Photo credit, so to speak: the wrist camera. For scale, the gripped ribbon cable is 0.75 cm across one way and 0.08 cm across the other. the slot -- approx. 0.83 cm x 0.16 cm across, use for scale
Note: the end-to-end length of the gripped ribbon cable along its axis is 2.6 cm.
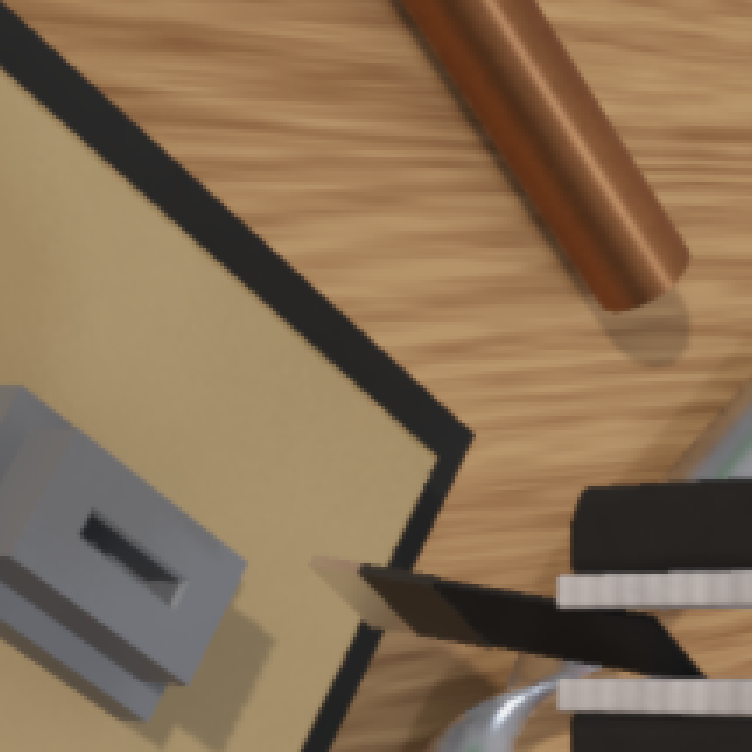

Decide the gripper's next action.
Swing the gripped ribbon cable's rear end 5.8° up in the image and 6.9° toward the camera, pivoting on its tip. Shift the gripped ribbon cable 1.5 mm up in the image and 7.1 mm toward the camera. Then slide it straight in.
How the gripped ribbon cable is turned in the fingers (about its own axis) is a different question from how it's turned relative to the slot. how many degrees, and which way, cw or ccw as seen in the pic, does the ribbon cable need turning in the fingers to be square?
30.7° ccw
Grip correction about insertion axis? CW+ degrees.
-30.7°
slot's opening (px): (134, 559)
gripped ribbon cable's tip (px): (342, 591)
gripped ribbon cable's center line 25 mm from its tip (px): (666, 648)
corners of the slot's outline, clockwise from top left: (94, 513), (184, 582), (173, 604), (82, 535)
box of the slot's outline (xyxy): [82, 513, 184, 604]
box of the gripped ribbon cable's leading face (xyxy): [308, 554, 375, 626]
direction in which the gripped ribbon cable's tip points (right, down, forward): [-0.82, -0.14, 0.55]
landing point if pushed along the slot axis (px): (221, 585)
